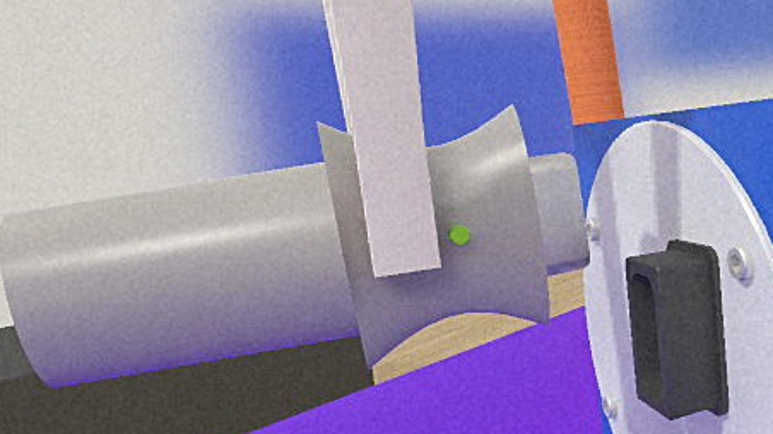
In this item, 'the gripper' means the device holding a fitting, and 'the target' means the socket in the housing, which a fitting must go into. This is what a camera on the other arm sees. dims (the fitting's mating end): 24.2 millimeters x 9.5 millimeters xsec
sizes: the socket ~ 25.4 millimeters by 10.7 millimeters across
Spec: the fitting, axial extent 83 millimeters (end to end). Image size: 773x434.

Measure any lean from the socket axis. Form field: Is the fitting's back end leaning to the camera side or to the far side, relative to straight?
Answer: The back end leans 3° to the far side.

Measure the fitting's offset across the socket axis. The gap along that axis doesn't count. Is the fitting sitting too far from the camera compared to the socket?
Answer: Yes

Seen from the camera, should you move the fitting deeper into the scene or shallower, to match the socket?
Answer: Shallower

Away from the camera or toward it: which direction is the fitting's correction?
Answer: Toward the camera.

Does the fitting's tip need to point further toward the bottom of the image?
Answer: Yes

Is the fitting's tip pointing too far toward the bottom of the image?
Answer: No

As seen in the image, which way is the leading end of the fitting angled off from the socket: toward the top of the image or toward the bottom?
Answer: top

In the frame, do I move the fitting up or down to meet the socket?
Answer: down

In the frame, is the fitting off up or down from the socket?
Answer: up

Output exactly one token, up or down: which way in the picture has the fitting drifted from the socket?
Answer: up
